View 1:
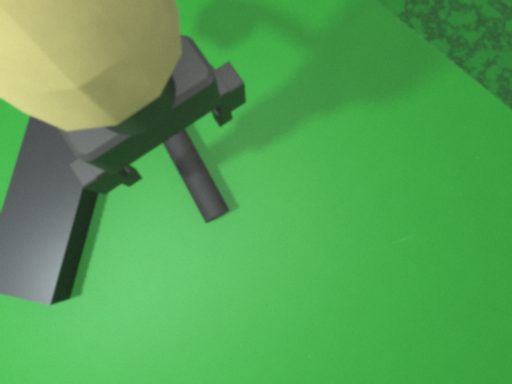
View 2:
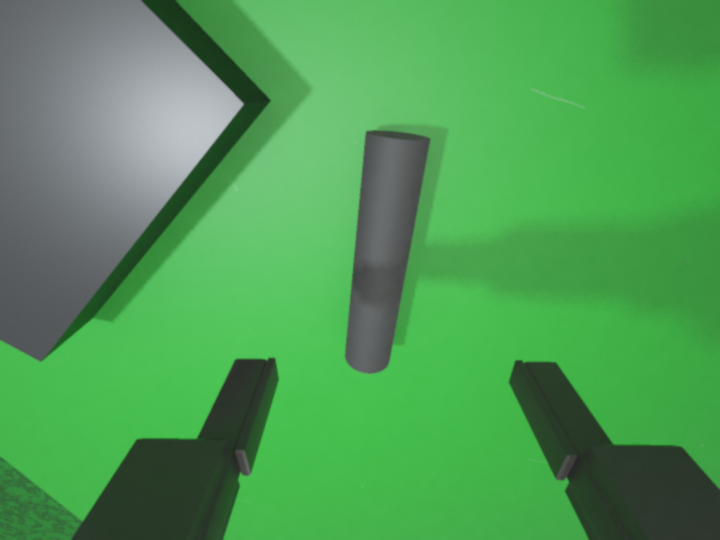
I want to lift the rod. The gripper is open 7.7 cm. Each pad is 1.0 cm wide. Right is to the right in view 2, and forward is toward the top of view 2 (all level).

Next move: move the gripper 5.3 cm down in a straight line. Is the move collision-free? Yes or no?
Yes
